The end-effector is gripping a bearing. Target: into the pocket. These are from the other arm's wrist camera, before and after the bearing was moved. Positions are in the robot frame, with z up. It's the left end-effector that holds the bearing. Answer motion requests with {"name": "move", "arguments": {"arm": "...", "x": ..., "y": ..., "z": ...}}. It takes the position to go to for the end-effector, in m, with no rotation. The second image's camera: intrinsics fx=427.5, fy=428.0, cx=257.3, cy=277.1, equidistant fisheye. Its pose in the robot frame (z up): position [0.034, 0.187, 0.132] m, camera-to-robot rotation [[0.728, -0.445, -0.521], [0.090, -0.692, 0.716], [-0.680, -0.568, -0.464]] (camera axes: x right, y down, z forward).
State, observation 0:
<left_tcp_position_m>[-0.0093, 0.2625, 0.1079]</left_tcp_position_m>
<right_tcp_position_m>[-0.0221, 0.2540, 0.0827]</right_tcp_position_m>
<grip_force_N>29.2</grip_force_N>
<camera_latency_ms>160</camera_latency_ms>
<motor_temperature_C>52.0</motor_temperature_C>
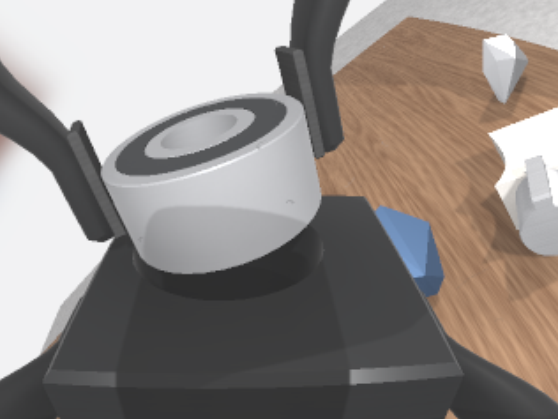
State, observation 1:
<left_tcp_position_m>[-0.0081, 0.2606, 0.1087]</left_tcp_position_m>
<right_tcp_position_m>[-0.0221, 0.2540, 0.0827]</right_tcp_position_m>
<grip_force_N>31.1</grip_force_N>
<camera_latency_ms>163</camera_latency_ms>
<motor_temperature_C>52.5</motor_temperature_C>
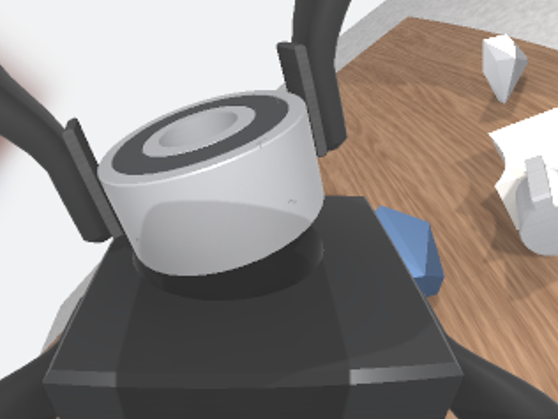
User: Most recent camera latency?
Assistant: 163 ms
